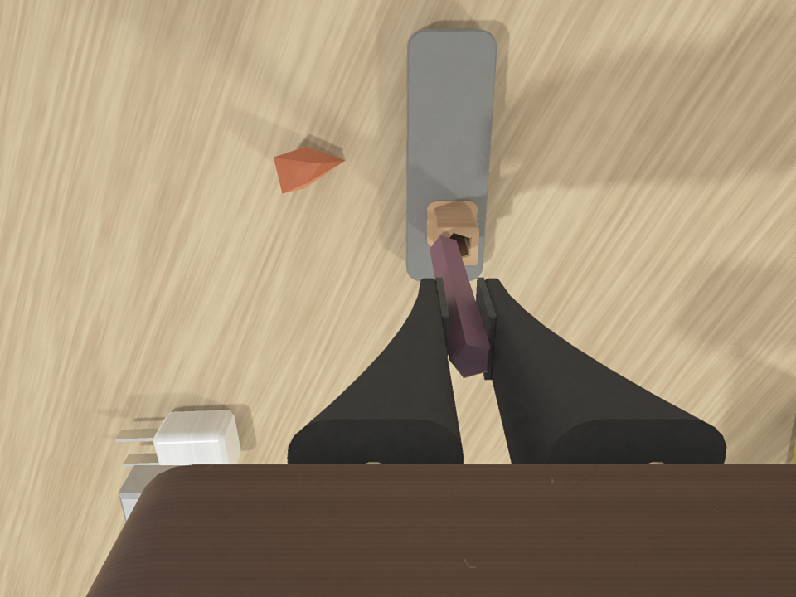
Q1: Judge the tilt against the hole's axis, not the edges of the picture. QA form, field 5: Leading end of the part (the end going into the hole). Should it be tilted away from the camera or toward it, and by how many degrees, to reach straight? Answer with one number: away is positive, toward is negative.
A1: -3°
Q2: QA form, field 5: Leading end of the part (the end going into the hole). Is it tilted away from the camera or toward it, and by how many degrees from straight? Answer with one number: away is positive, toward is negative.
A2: 3°
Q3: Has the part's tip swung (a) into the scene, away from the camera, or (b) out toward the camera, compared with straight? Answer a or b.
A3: a
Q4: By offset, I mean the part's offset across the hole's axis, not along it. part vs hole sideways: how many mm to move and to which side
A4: 4 mm, right
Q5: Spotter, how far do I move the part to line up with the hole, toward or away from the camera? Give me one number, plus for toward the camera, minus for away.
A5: -1 mm
